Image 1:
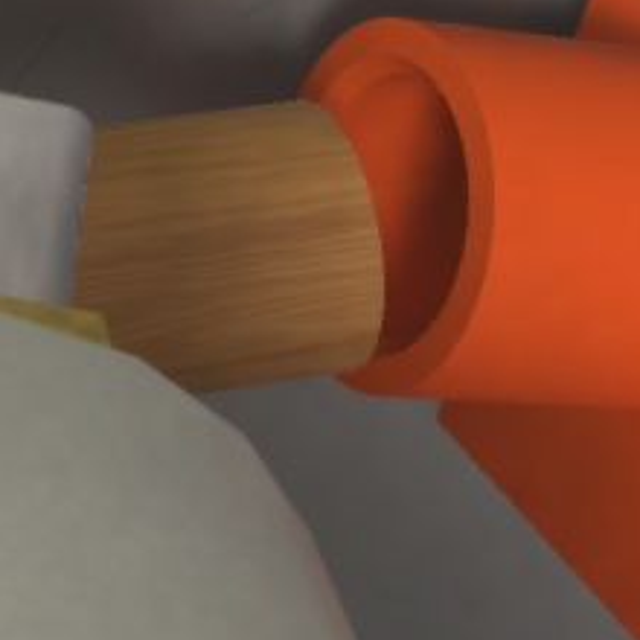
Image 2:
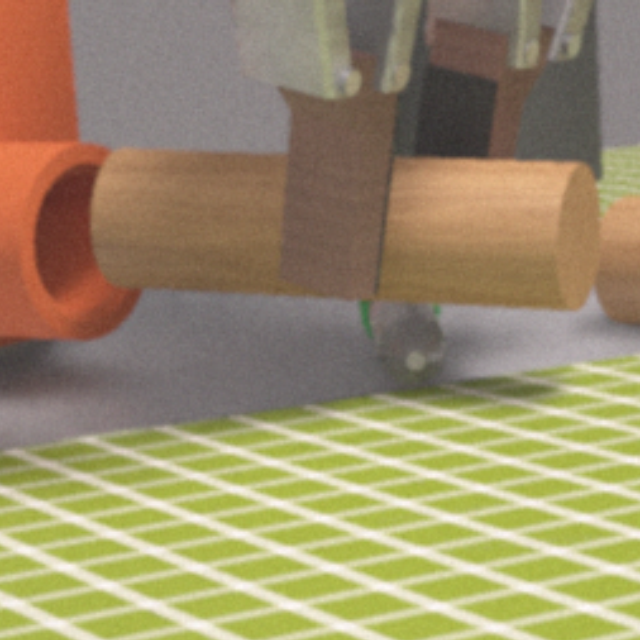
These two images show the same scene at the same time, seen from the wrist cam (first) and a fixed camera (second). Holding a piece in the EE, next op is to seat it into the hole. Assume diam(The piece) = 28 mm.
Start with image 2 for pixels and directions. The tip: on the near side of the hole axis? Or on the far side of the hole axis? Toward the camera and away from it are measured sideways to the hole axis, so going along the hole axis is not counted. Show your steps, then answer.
Image 2: tip at (122, 218), hole at (87, 242)
Image 1: tip at (321, 234), hole at (373, 203)
Let g be the gap along the axis, d the offset away from image 2's camera, and s the offset downward in image 2
s ≈ -5.2 mm
In image 2 it looks 6.9 mm out along the axis: 0.74 g + 0.67 d = 6.9
In image 1 it looks 3.7 mm across the axis (down is positive): 0.82 d - 0.57 s = 3.7
Solving: g = 8.5 mm, d = 0.9 mm
Answer: far side
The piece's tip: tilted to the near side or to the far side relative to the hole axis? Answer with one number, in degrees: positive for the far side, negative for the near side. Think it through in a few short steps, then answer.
If it were straight, the piece would be seen about 49° from end-on
It's seen about 64° from end-on
Its tail end leans 64 - 49 = 15° to the far side, so its tip points to the near side
Answer: -15
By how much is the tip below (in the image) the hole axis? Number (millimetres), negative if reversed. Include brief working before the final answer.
Tip at (122, 218), hole at (87, 242)
Gap along the axis ≈ 8.5 mm
Pushed straight in, it lands at (91, 217)
Its miss has a component of 25.4 px toward the top of the picture
Scale that way ≈ 4.93 px/mm
Offset = 25.4 / 4.93 = 5.2 mm
Answer: -5.2
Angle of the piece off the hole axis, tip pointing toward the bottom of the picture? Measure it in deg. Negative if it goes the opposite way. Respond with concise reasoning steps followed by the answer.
Tip at (122, 218)
50 mm back along its center line: (351, 228)
If it were straight, that would be at (317, 223)
The difference has a component of 3.2 px toward the bottom of the picture
At about 5.2 px/mm, that's 3.2 / 5.2 = 0.6 mm
Its tail end leans asin(0.6 / 50) = 1° that way, so its tip points toward the top of the picture
Answer: -1
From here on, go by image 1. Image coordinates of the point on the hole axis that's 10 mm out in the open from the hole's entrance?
(291, 196)
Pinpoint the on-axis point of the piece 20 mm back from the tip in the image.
(136, 260)
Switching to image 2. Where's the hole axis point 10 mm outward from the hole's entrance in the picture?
(124, 243)
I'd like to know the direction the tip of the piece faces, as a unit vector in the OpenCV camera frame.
[-0.93, -0.09, 0.37]
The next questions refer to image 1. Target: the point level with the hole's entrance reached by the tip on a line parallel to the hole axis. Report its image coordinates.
(392, 240)
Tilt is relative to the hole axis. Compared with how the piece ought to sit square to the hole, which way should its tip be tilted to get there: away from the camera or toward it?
Away from the camera
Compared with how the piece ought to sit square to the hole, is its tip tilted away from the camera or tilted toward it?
Toward it
